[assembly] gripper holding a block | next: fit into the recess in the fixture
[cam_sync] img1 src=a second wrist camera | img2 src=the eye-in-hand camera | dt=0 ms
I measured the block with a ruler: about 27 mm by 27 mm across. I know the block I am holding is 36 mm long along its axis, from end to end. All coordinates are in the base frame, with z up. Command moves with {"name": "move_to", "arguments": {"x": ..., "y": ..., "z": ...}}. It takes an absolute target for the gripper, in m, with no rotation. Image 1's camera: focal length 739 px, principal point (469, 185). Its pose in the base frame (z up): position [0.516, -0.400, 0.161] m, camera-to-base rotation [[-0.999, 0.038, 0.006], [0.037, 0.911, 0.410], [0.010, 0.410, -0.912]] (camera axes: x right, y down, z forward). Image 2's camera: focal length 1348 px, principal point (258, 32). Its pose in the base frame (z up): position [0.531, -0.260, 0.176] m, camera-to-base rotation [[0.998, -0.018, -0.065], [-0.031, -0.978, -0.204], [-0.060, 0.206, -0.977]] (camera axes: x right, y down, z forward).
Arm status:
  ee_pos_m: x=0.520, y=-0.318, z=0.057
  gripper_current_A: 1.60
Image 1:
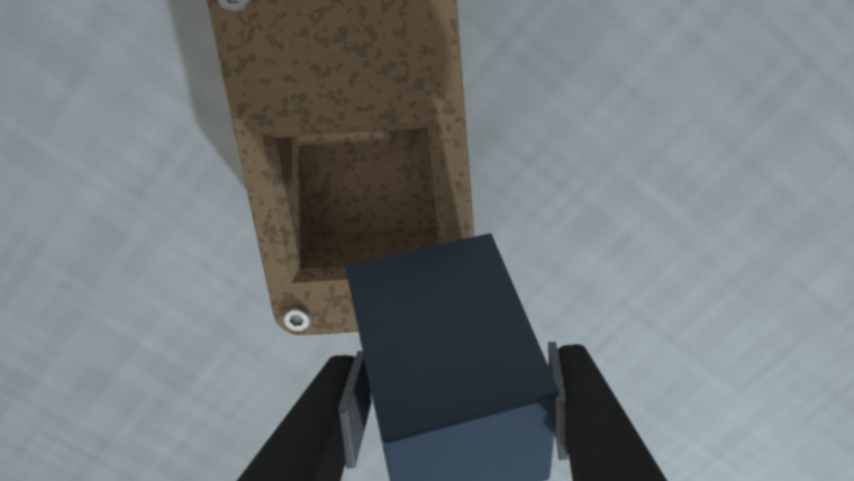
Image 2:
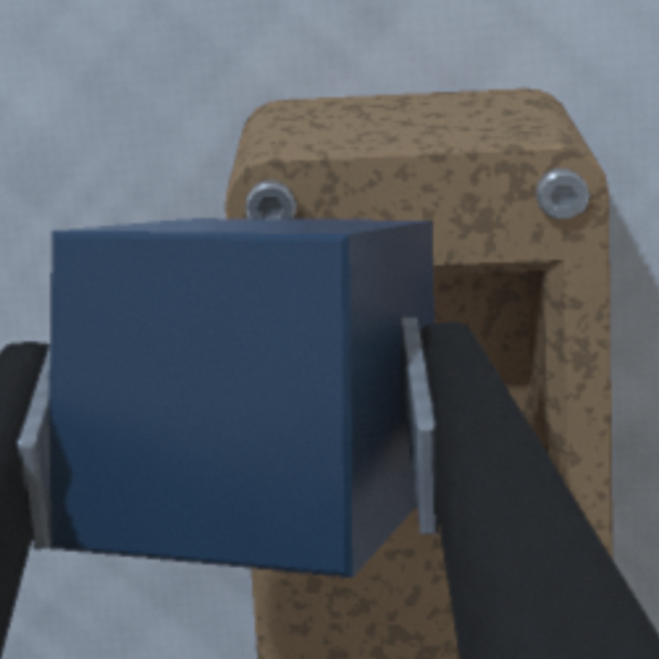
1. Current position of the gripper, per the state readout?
x=0.520, y=-0.318, z=0.057
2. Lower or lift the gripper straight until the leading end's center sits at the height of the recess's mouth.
{"name": "move_to", "arguments": {"x": 0.520, "y": -0.318, "z": 0.044}}
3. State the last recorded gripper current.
1.60 A
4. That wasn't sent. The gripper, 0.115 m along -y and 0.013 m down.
{"name": "move_to", "arguments": {"x": 0.520, "y": -0.433, "z": 0.044}}
